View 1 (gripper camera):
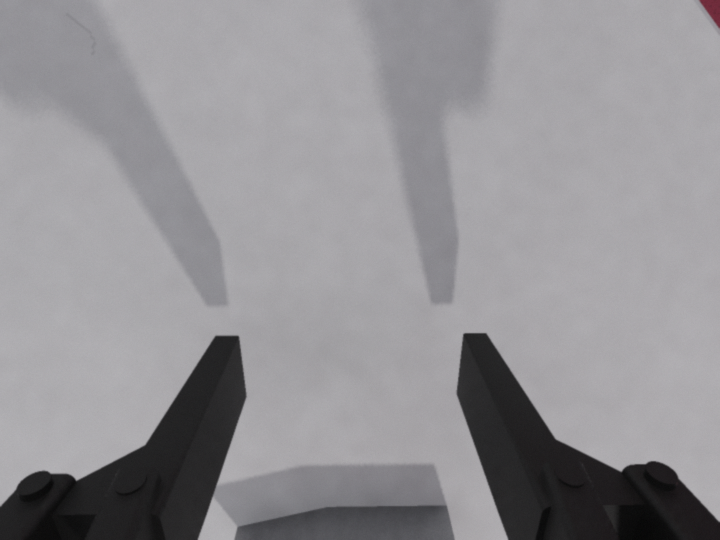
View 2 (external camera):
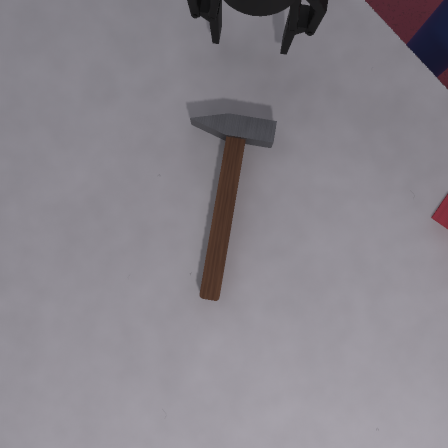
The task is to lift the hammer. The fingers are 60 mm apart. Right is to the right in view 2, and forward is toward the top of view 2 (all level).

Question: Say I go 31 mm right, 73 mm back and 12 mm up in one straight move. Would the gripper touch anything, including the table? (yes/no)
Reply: no
